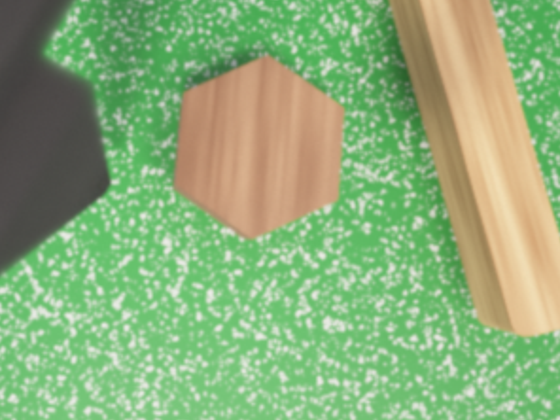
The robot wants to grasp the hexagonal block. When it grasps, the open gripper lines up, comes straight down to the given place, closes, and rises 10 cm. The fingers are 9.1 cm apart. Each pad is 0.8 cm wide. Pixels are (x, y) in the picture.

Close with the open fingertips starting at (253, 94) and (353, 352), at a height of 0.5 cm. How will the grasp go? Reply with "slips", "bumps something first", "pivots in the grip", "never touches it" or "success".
bumps something first
